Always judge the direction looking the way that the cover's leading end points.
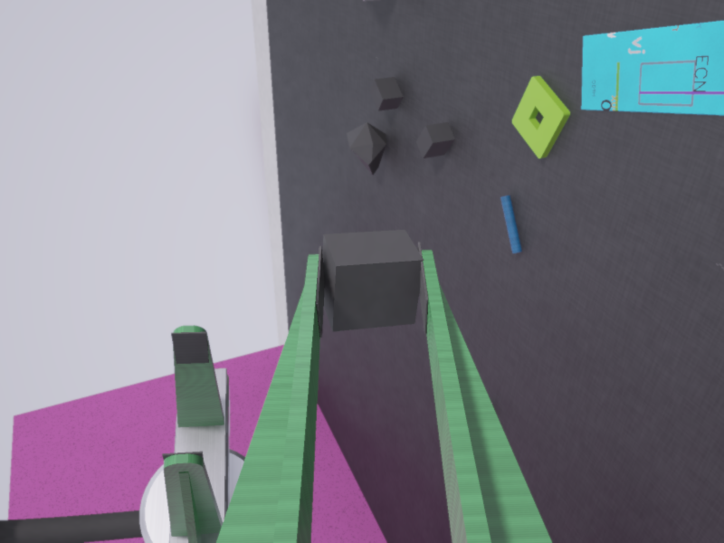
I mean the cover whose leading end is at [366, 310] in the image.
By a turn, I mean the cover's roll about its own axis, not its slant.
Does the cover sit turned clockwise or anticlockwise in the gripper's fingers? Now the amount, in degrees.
anticlockwise, 13°
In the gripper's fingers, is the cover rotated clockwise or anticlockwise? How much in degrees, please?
anticlockwise, 13°
